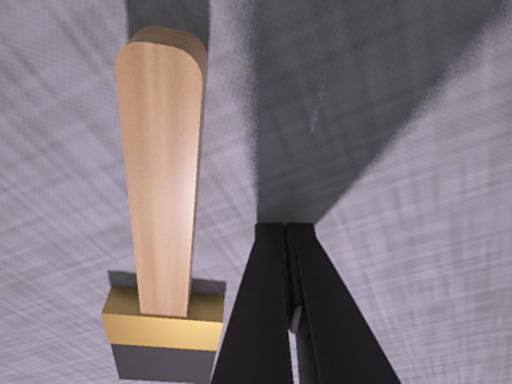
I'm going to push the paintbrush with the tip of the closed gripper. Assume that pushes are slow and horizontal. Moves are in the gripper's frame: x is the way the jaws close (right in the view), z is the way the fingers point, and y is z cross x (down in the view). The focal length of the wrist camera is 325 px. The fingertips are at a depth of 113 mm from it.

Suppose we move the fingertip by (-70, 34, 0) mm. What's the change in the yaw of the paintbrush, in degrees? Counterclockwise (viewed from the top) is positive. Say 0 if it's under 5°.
33

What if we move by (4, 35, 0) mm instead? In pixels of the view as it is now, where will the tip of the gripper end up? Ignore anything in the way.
(288, 294)

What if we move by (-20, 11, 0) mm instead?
(227, 258)

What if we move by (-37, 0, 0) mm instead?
(175, 238)
